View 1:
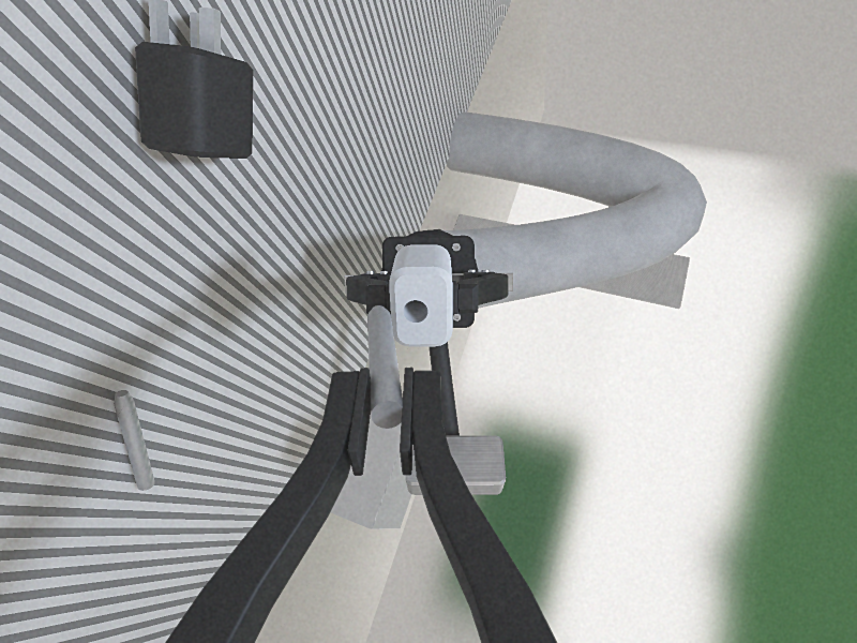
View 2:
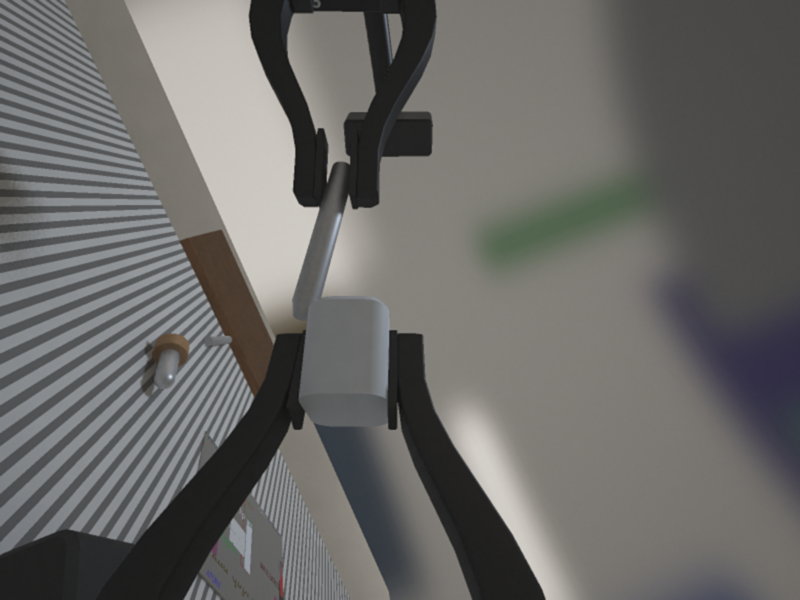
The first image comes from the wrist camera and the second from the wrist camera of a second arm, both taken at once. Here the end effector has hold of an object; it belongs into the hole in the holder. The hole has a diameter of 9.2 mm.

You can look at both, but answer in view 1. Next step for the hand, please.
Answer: Tilt the object's back end 8.4° to the left, pivoting on its tip. Move the object 13.5 mm to the right and 2.7 mm nearer to the camera. Then push it straight in.
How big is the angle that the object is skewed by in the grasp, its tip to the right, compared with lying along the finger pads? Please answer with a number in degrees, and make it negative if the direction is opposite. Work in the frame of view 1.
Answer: -8.2
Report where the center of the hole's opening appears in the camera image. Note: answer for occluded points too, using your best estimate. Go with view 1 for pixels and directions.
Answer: (415, 311)
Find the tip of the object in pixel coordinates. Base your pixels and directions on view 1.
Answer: (378, 312)
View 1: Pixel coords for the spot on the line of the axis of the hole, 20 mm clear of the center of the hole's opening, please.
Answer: (413, 336)
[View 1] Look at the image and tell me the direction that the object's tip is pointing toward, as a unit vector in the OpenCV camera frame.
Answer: [-0.13, -0.44, 0.89]
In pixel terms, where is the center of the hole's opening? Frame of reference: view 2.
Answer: (345, 318)
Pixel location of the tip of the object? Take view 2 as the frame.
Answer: (301, 317)
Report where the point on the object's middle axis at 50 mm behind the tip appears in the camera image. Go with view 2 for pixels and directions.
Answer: (335, 195)
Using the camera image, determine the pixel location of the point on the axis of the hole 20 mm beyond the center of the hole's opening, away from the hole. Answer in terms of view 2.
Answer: (349, 264)
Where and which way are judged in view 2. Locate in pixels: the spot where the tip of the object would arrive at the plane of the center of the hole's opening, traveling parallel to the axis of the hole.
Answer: (301, 318)
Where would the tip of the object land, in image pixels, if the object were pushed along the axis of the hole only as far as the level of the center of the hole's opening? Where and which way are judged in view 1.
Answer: (378, 311)
